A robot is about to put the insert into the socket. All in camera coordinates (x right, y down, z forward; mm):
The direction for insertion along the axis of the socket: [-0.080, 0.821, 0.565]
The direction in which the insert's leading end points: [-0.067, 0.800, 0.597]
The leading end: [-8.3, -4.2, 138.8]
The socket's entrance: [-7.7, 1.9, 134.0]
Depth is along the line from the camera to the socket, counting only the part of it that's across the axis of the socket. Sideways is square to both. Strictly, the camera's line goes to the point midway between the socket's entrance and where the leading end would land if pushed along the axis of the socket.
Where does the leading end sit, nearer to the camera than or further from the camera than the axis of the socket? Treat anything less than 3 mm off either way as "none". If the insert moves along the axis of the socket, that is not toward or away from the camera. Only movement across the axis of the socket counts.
Further
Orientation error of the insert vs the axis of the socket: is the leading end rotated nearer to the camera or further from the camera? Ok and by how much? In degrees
Further, 2.2°
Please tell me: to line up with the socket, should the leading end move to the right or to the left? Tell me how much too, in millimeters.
Right, 0.6 mm
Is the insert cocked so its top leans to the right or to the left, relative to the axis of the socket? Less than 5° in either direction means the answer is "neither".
neither
